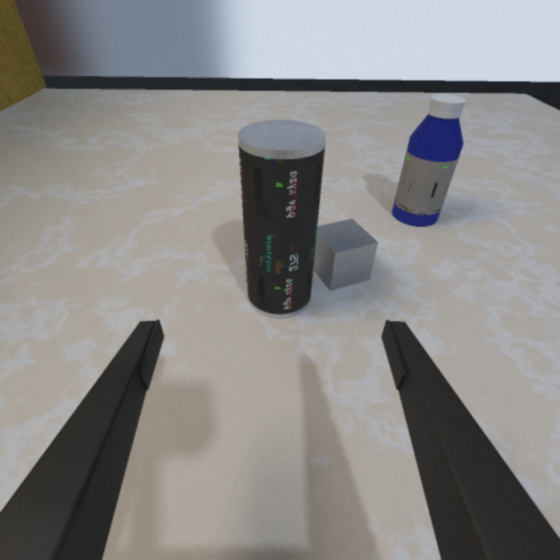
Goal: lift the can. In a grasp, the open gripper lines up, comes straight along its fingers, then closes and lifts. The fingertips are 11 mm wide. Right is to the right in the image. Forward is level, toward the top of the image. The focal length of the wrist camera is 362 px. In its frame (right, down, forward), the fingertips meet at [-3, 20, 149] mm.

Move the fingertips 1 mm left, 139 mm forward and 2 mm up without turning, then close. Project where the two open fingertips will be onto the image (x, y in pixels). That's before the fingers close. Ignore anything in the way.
[210, 176] and [340, 177]

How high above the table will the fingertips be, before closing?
99 mm

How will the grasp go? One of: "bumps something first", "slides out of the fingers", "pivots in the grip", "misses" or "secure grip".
secure grip
